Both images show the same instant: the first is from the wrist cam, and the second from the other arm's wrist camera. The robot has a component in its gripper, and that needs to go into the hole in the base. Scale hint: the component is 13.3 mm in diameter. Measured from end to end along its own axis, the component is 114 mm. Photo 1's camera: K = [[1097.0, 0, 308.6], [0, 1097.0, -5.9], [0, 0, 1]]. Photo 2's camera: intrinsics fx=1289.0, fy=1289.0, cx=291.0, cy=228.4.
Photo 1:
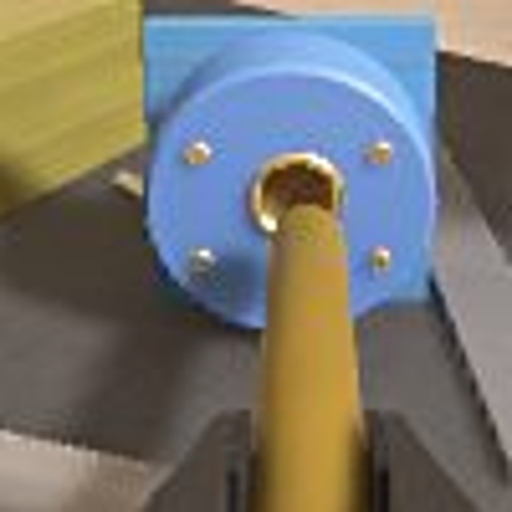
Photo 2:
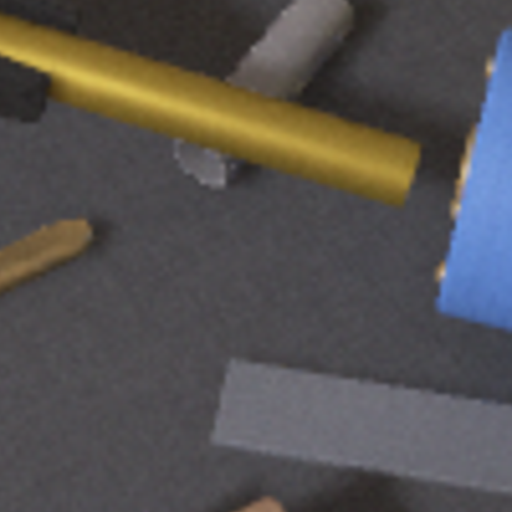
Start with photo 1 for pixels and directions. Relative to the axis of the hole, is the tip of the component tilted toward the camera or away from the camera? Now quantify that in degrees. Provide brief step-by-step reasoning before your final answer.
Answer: Tip at (307, 240)
50 mm back along its center line: (308, 374)
If it were straight, that would be at (308, 417)
The difference has a component of 41.0 px toward the camera
At about 6.4 px/mm, that's 41.0 / 6.4 = 6.4 mm
Its rear end leans asin(6.4 / 50) = 7° that way, so its tip points away from the camera
Final answer: away, 7 degrees
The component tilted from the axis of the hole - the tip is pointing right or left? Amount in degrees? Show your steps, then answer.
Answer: Tip at (307, 240)
50 mm back along its center line: (308, 374)
If it were straight, that would be at (308, 417)
The difference has a component of 0.4 px left
At about 7.38 px/mm, that's 0.4 / 7.38 = 0.1 mm
Its rear end leans asin(0.1 / 50) = 0° that way
Final answer: 0 degrees
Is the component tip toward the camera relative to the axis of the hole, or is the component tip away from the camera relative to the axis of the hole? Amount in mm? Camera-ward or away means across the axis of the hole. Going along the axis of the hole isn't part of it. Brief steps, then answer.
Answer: Photo 1: tip at (307, 240), hole at (296, 199)
Photo 2: tip at (410, 176), hole at (462, 168)
Let g be the gap along the axis, d the offset away from photo 1's camera, and s the offset to the right in photo 1
s ≈ 1.9 mm
In photo 1 it looks 7.2 mm out along the axis: 0.44 g + 0.9 d - 0.01 s = 7.2
In photo 2 it looks 9.3 mm out along the axis: 1.0 g - 0.01 d = 9.3
Solving: g = 9.3 mm, d = 3.5 mm
Final answer: away, 3.5 mm
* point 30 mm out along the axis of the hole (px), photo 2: (310, 133)
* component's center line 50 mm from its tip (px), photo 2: (164, 99)
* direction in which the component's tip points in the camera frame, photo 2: [0.95, 0.30, -0.02]
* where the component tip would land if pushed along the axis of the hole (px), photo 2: (457, 186)
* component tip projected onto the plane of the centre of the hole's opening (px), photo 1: (306, 216)
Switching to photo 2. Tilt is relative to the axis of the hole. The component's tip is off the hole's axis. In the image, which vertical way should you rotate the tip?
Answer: Up
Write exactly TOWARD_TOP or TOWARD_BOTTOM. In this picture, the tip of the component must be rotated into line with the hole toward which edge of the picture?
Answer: TOWARD_TOP
